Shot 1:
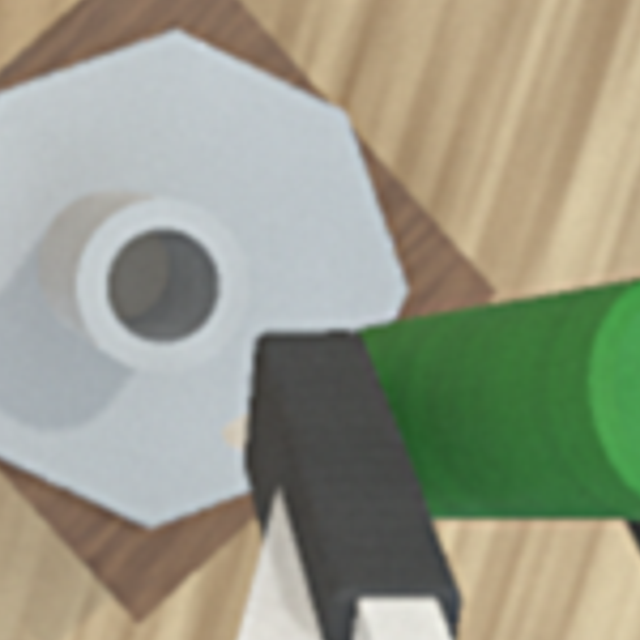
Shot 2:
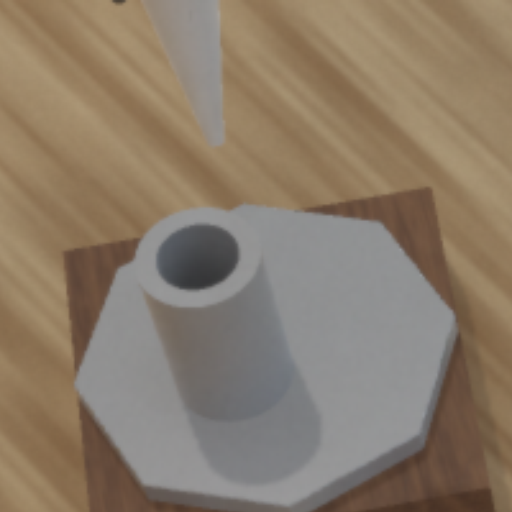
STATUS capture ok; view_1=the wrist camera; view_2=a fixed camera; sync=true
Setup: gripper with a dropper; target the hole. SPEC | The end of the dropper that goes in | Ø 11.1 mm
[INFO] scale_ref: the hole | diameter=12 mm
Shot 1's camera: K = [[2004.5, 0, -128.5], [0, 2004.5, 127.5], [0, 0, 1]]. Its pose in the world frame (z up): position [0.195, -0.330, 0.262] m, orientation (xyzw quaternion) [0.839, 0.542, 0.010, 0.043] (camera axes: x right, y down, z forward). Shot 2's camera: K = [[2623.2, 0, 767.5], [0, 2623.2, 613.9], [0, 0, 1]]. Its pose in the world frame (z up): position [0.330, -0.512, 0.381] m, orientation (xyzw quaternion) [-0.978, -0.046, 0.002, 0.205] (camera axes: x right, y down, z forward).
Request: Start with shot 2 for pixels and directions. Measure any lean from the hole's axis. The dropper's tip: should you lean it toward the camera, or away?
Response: away

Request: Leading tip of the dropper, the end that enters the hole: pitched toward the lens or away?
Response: Toward the lens

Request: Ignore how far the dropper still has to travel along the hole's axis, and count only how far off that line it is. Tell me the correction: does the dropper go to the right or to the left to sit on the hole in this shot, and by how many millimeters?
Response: To the left, 6.9 millimeters

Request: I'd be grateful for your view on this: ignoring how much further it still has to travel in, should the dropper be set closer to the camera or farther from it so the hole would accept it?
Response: farther

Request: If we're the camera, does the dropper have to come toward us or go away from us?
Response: away from us
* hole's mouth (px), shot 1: (163, 285)
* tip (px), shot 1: (234, 434)
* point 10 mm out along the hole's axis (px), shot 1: (183, 294)
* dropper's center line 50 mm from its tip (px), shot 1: (581, 404)
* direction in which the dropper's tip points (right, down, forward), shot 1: [-0.28, 0.18, 0.94]
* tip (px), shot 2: (215, 142)
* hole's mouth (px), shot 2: (197, 257)
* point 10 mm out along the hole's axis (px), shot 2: (183, 212)
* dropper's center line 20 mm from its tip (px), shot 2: (183, 7)
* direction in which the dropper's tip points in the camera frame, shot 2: [0.06, 0.73, 0.68]
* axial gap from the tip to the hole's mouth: 31.0 mm
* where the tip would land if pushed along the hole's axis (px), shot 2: (257, 286)
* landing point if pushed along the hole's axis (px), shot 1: (162, 387)

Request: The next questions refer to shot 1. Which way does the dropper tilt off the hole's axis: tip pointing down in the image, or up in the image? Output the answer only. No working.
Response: down
